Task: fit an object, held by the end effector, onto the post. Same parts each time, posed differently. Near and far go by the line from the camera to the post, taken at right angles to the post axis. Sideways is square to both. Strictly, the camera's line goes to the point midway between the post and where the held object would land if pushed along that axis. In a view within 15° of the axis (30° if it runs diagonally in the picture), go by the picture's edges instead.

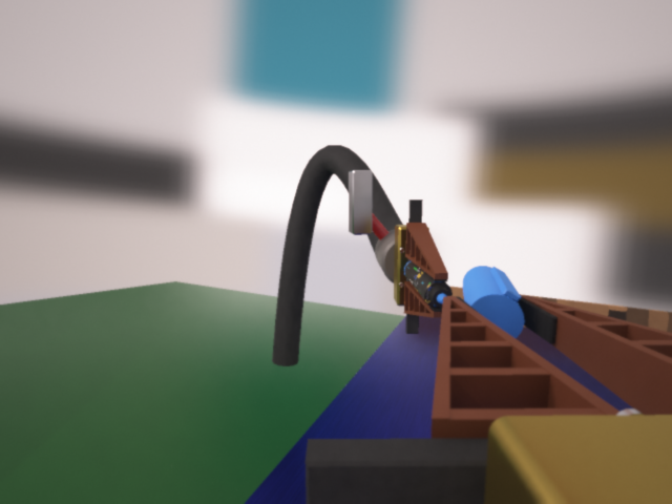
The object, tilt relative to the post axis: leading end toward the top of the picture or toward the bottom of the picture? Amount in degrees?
0°
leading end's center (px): [482, 284]
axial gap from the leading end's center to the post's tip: 59.1 mm

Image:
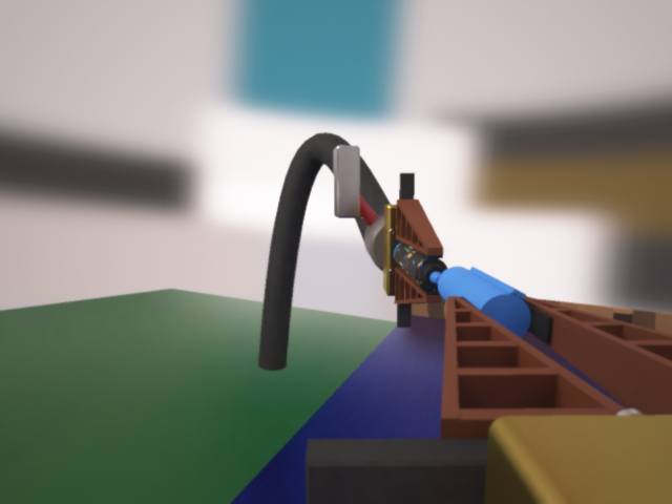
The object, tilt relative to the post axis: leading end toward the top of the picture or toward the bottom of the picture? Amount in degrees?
0°
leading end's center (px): [456, 284]
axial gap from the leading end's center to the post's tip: 18.1 mm

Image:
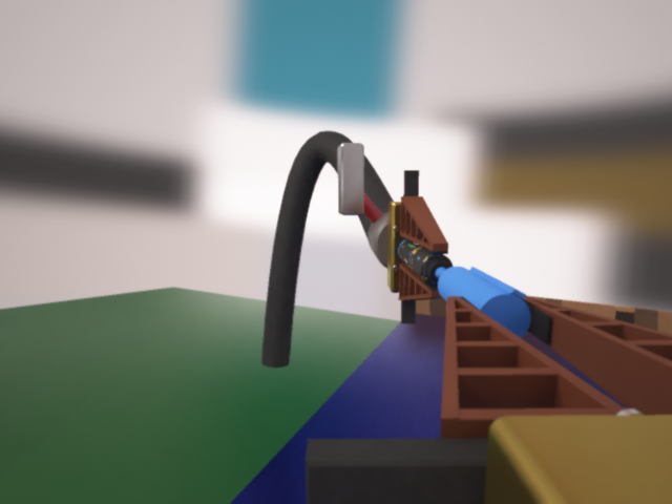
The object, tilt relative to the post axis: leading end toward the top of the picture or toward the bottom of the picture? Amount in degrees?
0°
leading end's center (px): [456, 284]
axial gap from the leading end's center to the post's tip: 20.7 mm

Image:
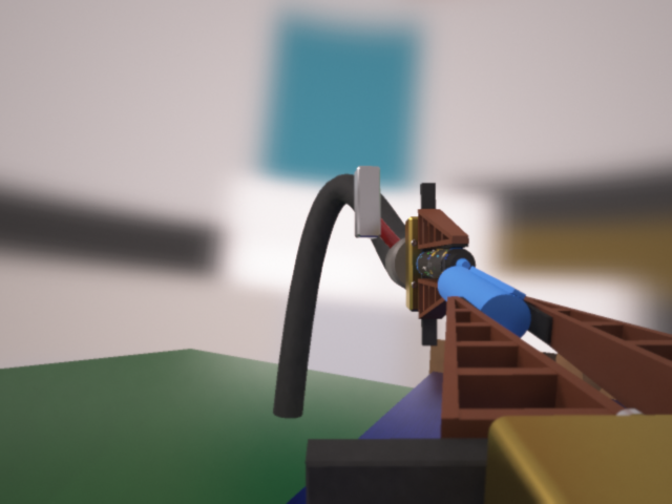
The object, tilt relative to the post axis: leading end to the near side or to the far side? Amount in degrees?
near side, 4°
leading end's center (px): [456, 284]
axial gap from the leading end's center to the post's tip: 5.8 mm

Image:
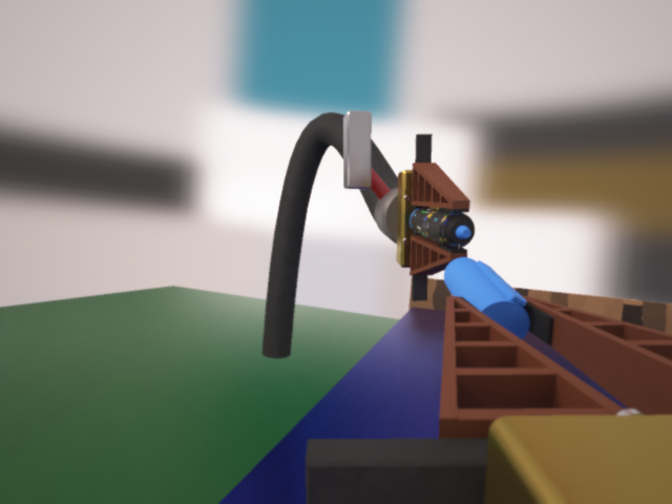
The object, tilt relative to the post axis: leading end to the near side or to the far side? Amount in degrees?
0°
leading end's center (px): [462, 275]
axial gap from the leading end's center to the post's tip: 4.3 mm

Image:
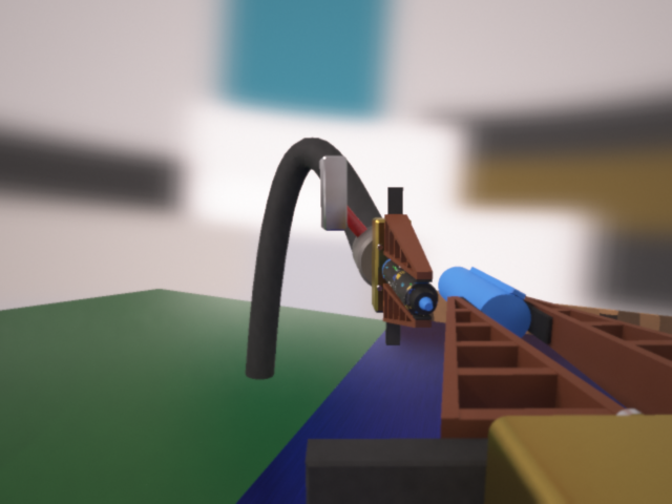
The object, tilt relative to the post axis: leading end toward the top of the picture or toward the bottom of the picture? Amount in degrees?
0°
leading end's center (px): [456, 284]
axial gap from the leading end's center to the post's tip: 7.7 mm
